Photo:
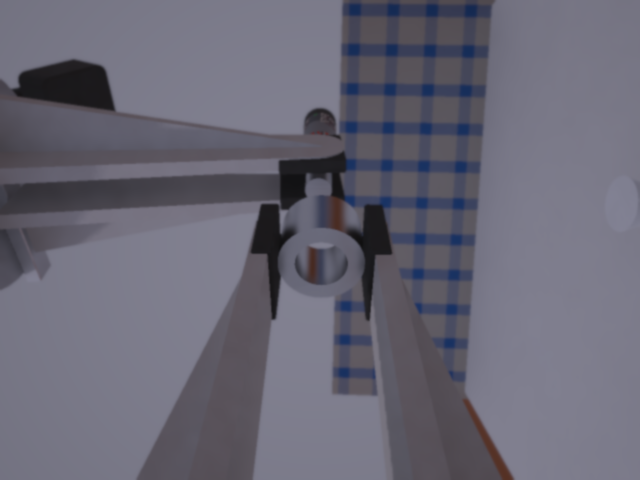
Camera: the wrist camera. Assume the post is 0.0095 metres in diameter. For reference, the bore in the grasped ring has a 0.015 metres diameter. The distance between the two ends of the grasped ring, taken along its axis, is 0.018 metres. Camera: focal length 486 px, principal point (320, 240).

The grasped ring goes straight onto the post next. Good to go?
Yes. It's lined up and straight, so push it straight on.

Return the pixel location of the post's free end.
(318, 190)

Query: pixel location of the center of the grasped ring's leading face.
(321, 229)

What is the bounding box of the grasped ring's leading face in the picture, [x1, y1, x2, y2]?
[282, 194, 360, 260]

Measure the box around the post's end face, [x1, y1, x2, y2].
[305, 178, 331, 201]

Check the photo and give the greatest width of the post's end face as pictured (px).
26

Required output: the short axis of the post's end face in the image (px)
23

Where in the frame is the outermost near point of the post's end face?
(318, 178)

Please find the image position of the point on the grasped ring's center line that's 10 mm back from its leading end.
(321, 247)

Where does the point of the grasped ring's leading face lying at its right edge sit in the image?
(360, 229)

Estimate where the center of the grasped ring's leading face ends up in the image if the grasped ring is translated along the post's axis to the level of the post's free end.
(322, 189)

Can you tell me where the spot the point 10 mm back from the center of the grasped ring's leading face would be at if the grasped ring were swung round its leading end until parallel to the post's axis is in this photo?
(321, 247)
